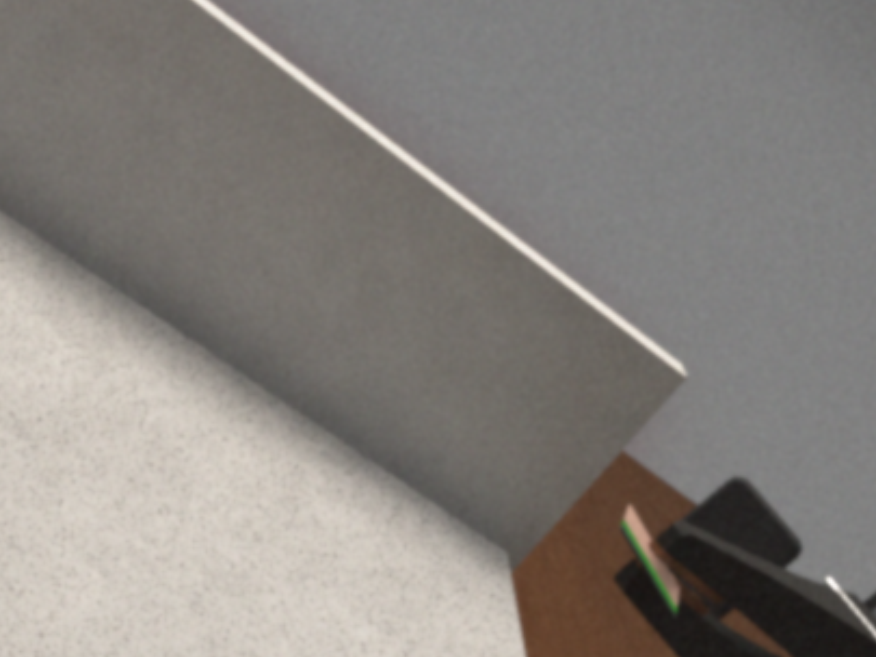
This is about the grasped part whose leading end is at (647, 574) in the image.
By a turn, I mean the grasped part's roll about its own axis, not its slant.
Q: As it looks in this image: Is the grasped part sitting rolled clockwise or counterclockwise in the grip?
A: Clockwise
